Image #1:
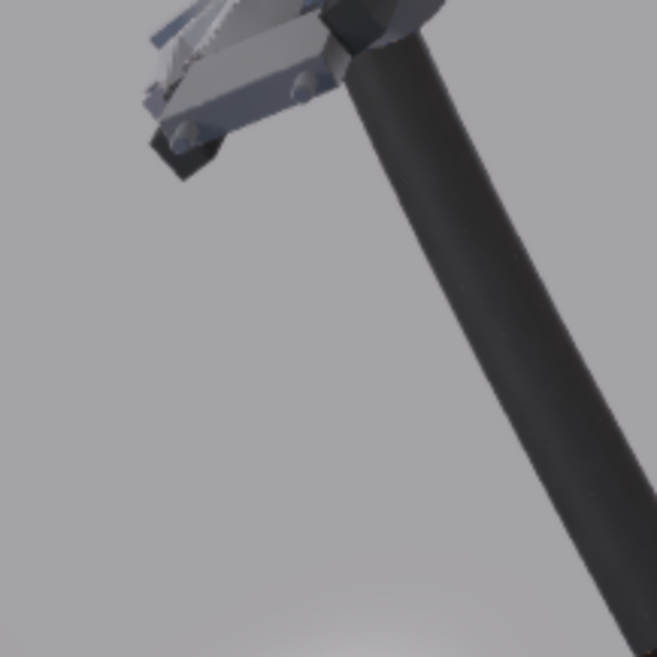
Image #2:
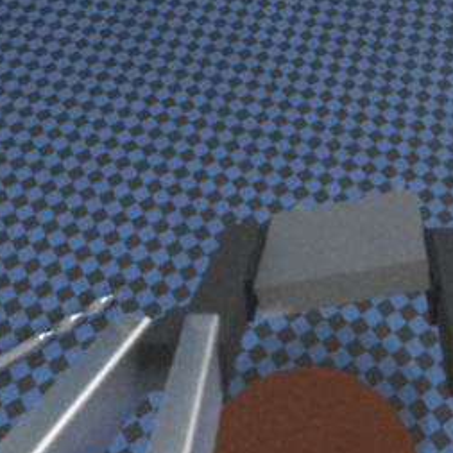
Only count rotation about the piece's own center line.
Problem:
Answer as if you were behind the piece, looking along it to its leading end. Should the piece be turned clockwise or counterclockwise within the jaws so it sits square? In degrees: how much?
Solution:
13° clockwise
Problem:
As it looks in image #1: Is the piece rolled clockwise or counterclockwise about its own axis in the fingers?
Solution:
Clockwise
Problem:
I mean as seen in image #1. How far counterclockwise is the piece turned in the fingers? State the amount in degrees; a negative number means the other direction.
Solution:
-13
